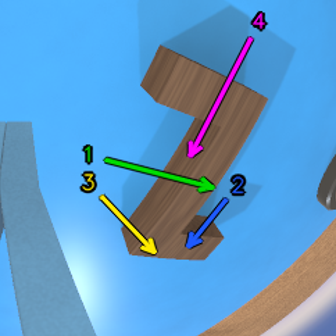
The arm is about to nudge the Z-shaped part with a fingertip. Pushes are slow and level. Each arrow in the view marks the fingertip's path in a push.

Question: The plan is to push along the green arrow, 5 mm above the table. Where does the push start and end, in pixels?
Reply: From (106, 160) to (211, 187)

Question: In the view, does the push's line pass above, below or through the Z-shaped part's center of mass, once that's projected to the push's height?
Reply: Below it

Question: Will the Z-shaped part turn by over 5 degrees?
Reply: Yes.
